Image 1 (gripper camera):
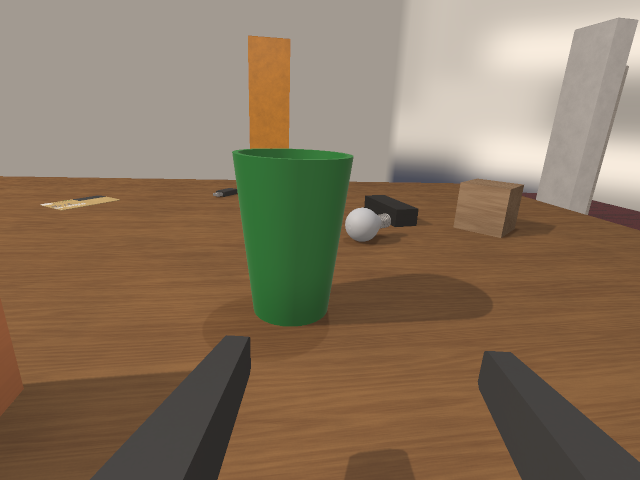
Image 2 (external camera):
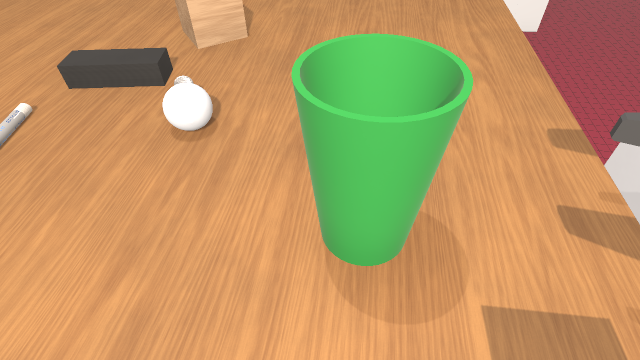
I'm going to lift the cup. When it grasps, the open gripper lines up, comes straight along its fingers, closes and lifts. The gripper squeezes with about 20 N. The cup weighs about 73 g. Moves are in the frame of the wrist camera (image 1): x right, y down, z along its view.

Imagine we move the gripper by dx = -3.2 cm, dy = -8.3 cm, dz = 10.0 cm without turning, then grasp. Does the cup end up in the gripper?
Yes

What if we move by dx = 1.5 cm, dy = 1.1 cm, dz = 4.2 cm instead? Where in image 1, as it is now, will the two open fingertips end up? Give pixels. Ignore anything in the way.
(301, 349) and (473, 359)

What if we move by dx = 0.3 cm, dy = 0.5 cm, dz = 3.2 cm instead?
(272, 341) and (455, 352)

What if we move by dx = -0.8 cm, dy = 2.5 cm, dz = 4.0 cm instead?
(249, 380) and (422, 391)
